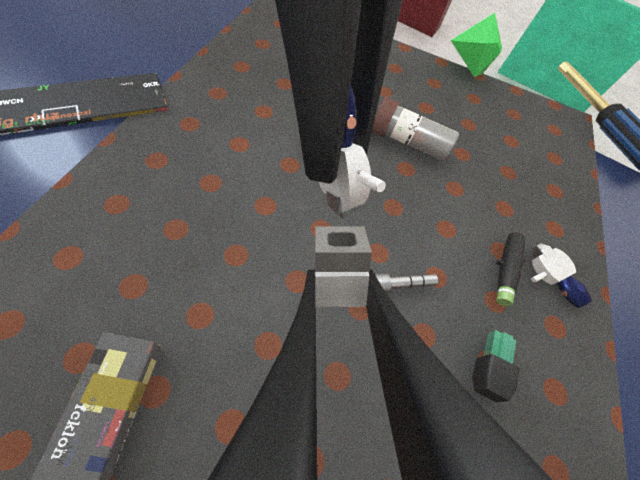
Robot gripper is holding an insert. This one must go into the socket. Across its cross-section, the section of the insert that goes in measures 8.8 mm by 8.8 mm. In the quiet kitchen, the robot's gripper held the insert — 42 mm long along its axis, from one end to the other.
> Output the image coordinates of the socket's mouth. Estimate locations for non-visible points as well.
(341, 238)
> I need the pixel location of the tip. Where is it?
(344, 214)
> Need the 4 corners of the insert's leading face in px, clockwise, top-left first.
(335, 214), (346, 210), (353, 214), (342, 218)
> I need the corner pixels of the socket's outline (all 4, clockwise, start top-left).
(327, 231), (354, 231), (357, 245), (328, 245)
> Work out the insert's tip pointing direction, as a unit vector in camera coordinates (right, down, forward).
[0.11, 0.83, 0.55]
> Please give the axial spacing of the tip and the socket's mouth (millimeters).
6.6 mm
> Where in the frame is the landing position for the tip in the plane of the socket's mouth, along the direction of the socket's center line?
(343, 231)
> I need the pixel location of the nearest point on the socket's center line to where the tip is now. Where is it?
(342, 221)
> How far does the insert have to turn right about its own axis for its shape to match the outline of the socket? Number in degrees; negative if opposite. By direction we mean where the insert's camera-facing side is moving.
-28
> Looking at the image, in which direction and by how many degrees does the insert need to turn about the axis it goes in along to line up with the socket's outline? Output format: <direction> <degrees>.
clockwise 28
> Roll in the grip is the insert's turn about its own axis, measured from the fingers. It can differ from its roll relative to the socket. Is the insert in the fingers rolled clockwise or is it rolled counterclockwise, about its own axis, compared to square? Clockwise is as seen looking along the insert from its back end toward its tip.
clockwise
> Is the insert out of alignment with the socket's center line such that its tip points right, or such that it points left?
right
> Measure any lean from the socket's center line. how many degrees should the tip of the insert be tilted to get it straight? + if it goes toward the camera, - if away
+4°
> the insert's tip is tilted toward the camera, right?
no
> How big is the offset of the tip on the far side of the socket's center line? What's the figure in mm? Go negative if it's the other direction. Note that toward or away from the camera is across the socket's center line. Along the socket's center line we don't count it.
+5.3
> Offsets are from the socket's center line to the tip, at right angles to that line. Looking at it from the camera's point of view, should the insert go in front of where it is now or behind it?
front
